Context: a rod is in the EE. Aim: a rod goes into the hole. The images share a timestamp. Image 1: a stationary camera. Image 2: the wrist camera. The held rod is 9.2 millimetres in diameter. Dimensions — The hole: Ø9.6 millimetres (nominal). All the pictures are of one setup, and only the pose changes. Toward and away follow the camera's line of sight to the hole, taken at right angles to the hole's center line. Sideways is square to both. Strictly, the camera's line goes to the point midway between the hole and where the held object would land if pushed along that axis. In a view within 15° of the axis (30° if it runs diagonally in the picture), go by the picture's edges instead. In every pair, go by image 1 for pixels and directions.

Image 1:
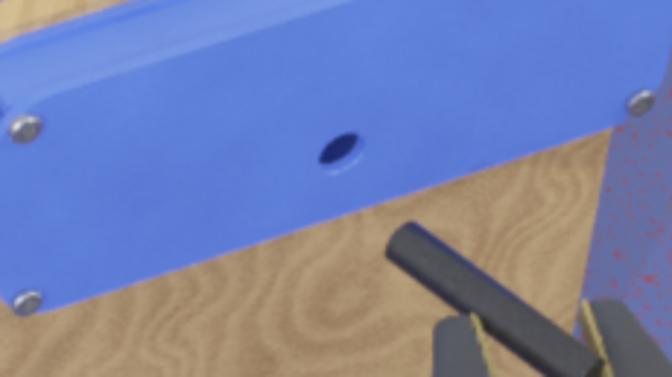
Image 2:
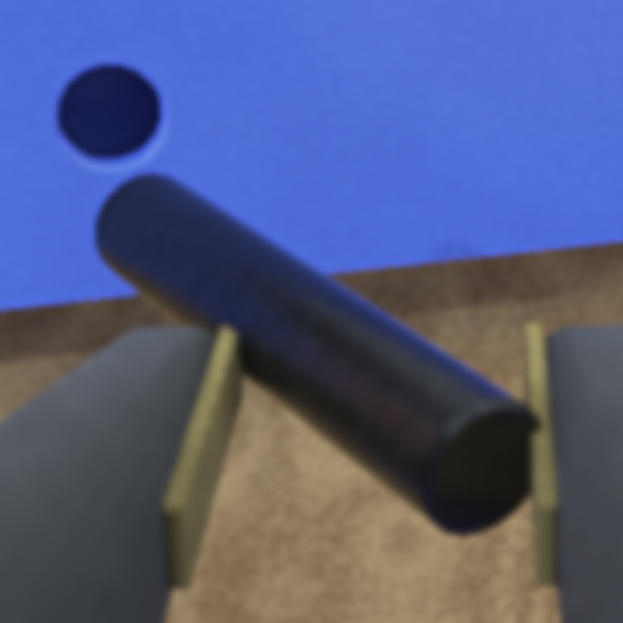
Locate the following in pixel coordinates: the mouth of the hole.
(342, 153)
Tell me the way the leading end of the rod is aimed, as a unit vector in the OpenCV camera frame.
[-0.64, -0.60, 0.48]

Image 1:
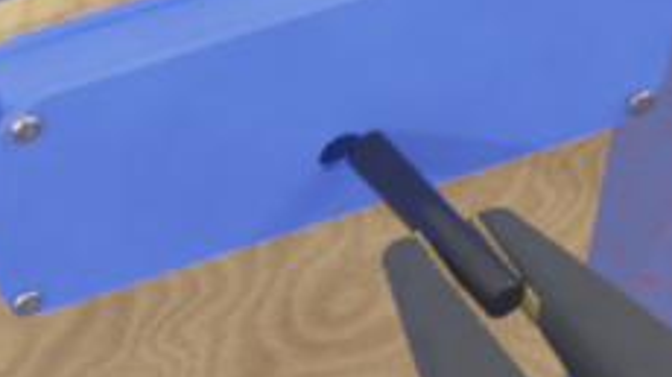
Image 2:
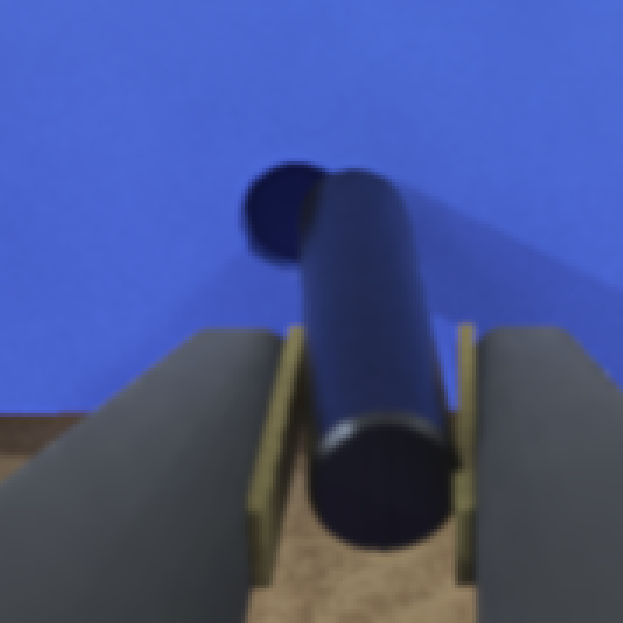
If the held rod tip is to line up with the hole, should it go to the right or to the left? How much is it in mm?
Left, 4.2 mm
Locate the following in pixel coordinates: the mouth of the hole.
(342, 153)
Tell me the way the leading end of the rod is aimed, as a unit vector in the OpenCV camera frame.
[-0.45, -0.69, 0.57]

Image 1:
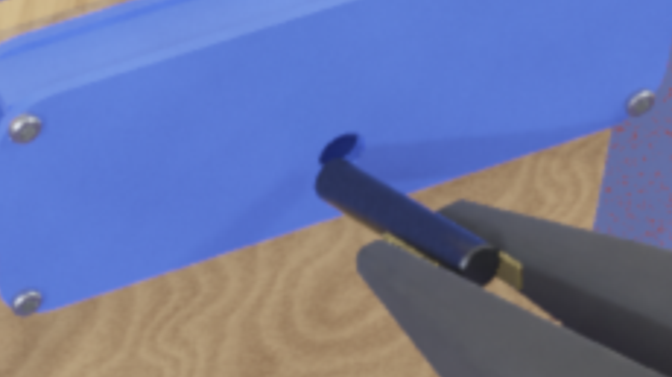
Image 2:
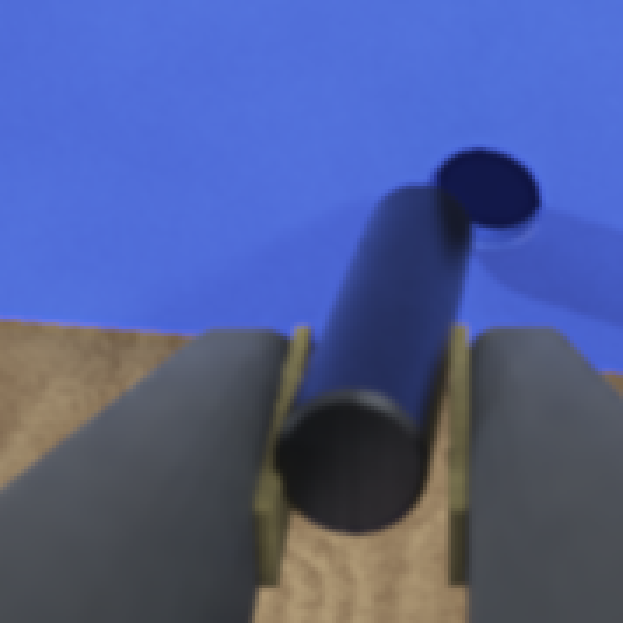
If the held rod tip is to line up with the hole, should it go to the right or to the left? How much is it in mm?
Right, 4.3 mm
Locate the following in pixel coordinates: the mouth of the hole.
(342, 153)
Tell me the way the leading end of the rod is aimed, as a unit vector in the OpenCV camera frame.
[-0.43, -0.46, 0.78]
